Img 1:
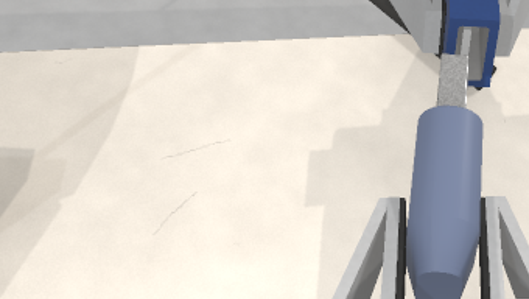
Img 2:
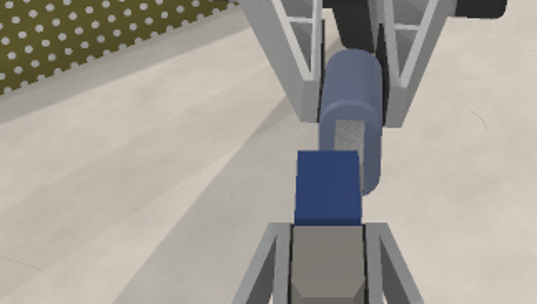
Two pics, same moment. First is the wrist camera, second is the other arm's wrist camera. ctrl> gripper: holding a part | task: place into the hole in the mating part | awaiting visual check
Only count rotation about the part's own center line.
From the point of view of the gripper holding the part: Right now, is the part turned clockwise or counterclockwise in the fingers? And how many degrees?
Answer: 3.8 degrees clockwise
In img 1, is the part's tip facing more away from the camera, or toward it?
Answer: Away
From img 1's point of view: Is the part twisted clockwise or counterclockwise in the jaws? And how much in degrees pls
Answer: 3.8 degrees clockwise
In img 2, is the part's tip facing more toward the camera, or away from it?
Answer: Toward
